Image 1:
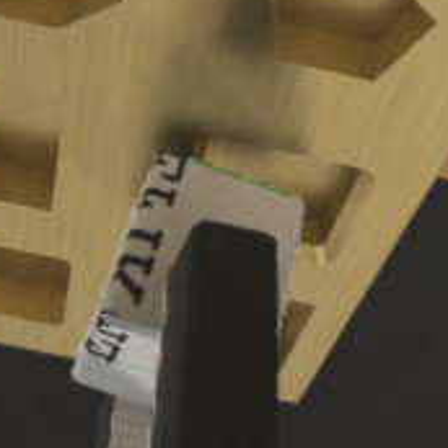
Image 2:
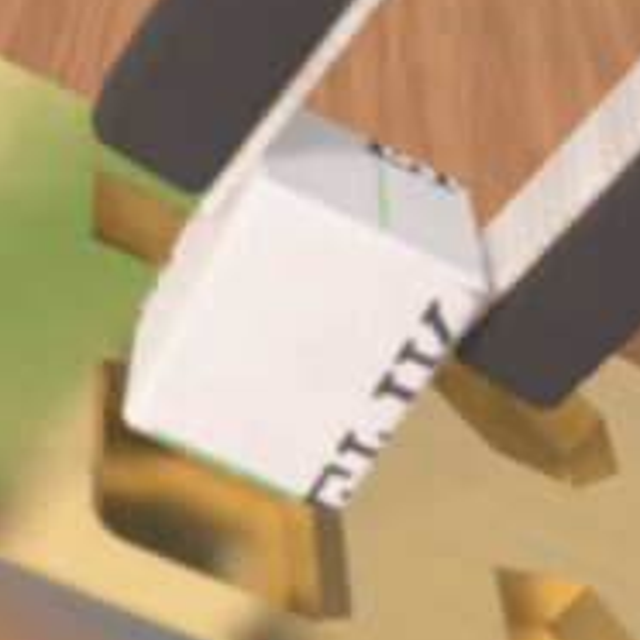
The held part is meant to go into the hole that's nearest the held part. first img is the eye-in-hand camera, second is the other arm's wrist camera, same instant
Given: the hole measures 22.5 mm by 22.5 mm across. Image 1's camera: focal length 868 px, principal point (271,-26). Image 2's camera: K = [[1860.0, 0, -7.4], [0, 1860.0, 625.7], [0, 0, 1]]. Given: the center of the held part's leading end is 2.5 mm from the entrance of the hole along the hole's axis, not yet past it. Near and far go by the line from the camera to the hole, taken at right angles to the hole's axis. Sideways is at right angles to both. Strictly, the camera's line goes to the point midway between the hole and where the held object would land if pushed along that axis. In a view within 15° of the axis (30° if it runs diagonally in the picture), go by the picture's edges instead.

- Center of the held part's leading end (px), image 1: (214,207)
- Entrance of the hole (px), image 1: (269,205)
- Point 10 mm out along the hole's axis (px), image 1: (262,264)
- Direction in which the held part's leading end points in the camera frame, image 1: [0.19, -0.66, 0.73]
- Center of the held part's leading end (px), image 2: (233,415)
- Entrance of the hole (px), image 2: (221,488)
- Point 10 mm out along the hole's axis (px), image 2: (279,410)
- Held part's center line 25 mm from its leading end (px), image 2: (367,188)
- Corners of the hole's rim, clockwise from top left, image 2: (114,368), (318,459), (335,616), (110,521)
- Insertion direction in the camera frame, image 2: [-0.43, 0.64, 0.64]
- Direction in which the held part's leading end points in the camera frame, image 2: [-0.39, 0.72, 0.58]
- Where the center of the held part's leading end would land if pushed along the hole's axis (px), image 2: (219,434)
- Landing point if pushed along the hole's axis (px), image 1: (216,193)
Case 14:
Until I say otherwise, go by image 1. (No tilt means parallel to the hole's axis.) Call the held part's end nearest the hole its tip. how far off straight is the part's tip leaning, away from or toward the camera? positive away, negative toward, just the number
-2°
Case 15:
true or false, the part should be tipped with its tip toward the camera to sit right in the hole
false
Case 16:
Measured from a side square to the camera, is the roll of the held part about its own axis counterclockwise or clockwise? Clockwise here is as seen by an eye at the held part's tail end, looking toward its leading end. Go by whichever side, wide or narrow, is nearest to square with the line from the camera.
Clockwise
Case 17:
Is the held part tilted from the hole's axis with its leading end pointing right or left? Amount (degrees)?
Right, 6°
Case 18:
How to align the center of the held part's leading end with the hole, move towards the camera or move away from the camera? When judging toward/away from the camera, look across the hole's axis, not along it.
Away
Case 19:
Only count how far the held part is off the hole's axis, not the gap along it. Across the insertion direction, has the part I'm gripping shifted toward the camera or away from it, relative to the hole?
It has shifted toward the camera.
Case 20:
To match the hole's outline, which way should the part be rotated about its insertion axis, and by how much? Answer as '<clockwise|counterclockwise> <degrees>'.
counterclockwise 6
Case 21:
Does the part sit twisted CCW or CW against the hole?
It sits twisted 6° CW.
